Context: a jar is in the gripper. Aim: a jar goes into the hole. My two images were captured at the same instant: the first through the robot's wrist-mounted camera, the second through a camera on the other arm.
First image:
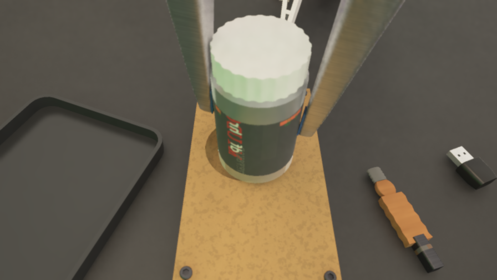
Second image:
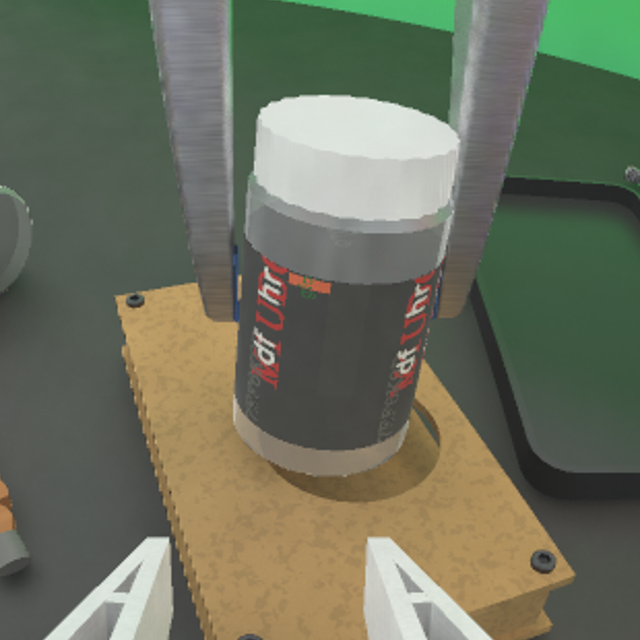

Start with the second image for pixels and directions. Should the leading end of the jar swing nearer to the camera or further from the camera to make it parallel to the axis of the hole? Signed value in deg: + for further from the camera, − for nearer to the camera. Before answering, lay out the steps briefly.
Leading end at [319, 423]
50 mm back along its center line: [345, 236]
If it were straight, that would be at [329, 243]
The difference has a component of 8.4 px further from the camera
At about 2.36 px/mm, that's 8.4 / 2.36 = 3.6 mm
Its rear end leans asin(3.6 / 50) = 4° that way, so its leading end points nearer to the camera
=> 4

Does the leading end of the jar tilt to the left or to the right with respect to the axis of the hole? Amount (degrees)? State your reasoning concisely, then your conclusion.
Leading end at [319, 423]
50 mm back along its center line: [345, 236]
If it were straight, that would be at [329, 243]
The difference has a component of 14.8 px to the right
At about 4.82 px/mm, that's 14.8 / 4.82 = 3.1 mm
Its rear end leans asin(3.1 / 50) = 4° that way, so its leading end points to the left
=> 4° left

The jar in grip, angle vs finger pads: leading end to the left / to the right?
left

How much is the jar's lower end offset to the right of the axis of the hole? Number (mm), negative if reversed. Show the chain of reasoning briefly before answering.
Leading end at [319, 423], hole at [350, 434]
Gap along the axis ≈ 1.9 mm
Pushed straight in, it lands at [318, 429]
Its miss has a component of 32.3 px to the left
Scale that way ≈ 4.1 px/mm
Offset = 32.3 / 4.1 = 7.9 mm
=> -7.9

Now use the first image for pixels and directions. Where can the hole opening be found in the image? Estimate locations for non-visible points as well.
[243, 148]

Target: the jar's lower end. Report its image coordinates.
[255, 152]

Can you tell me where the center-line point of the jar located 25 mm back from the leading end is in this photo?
[257, 124]

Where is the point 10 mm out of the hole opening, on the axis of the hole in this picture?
[245, 137]

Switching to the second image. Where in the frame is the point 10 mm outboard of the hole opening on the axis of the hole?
[353, 403]

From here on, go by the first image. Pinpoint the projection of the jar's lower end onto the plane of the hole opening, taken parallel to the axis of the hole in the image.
[255, 154]

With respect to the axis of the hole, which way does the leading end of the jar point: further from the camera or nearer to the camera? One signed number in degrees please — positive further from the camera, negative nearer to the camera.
3
